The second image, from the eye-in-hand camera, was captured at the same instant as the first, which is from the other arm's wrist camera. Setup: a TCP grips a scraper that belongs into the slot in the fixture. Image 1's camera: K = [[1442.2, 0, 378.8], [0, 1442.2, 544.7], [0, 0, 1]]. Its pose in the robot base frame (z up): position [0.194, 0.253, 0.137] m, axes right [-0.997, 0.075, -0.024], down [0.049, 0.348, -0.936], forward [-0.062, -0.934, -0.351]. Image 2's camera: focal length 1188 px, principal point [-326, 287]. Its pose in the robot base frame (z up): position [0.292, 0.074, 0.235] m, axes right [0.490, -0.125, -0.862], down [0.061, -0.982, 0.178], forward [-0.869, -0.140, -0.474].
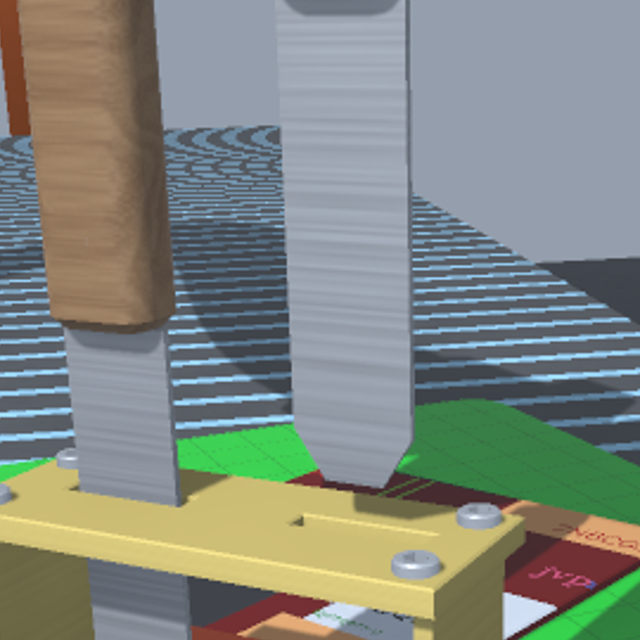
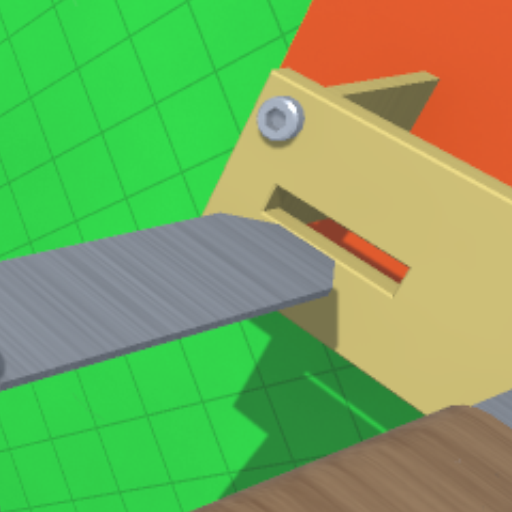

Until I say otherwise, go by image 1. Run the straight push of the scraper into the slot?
Yes. It's lined up and straight, so push it straight in.
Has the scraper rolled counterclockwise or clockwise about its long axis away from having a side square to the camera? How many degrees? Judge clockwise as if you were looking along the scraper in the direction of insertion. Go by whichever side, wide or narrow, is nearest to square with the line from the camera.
Clockwise, 29 degrees
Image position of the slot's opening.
[360, 528]
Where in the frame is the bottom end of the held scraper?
[354, 483]
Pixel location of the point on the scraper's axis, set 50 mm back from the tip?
[345, 146]
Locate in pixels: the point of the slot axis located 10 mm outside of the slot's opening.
[359, 467]
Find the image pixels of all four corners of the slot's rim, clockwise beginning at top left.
[287, 523], [303, 513], [436, 533], [422, 544]
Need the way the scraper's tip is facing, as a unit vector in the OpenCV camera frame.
[0.02, 0.93, 0.35]
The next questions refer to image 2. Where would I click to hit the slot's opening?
[331, 238]
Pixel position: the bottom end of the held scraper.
[305, 244]
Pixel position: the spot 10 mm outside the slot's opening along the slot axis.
[290, 249]
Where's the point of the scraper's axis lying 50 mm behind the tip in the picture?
[68, 304]
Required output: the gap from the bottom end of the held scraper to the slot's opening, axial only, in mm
7.5 mm
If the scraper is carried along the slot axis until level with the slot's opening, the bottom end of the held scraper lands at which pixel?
[335, 236]
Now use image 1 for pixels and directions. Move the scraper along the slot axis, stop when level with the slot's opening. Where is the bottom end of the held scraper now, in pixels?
[356, 529]
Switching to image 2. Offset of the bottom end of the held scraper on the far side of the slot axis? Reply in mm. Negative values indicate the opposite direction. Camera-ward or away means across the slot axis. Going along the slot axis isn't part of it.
-0.8
